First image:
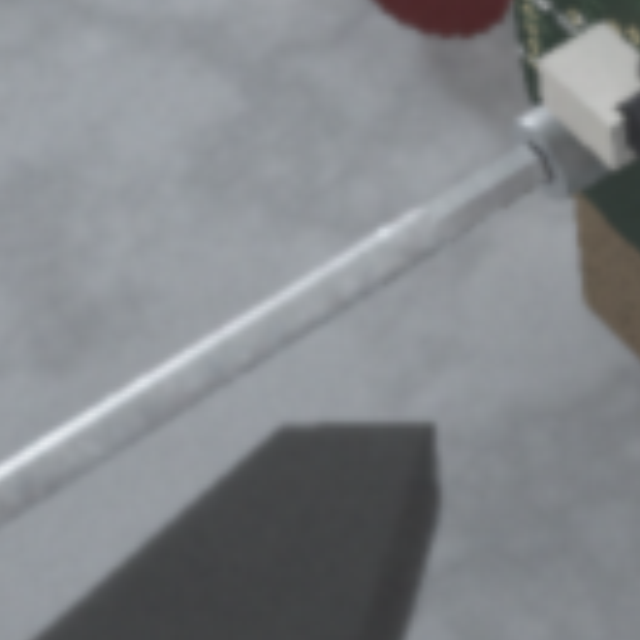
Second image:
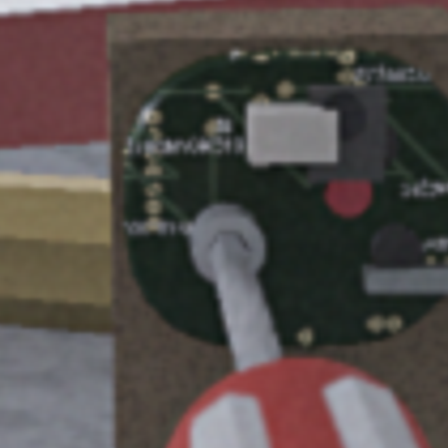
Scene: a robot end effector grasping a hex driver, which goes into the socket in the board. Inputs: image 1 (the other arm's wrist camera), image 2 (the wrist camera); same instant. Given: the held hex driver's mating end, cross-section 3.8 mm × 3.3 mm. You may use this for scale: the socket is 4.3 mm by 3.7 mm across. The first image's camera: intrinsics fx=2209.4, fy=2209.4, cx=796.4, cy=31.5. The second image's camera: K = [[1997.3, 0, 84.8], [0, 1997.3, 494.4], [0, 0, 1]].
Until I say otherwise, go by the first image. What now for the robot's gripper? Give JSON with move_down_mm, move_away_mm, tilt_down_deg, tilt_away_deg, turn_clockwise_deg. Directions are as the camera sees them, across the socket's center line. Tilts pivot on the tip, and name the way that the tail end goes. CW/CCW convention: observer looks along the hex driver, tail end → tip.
{"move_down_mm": 0.1, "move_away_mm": -0.1, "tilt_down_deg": 0, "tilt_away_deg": 0, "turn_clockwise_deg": 0}
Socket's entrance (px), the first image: [538, 161]
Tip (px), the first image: [535, 162]
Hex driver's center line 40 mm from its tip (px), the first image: [72, 451]
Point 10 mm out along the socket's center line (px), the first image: [432, 228]
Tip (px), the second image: [227, 250]
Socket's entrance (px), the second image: [228, 249]
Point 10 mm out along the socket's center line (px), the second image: [235, 272]
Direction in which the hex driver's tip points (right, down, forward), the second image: [0.00, -0.34, 0.94]
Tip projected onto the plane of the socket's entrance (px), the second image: [227, 249]
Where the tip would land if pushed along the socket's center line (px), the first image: [537, 161]
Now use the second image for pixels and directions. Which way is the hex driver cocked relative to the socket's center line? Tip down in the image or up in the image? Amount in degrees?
0°
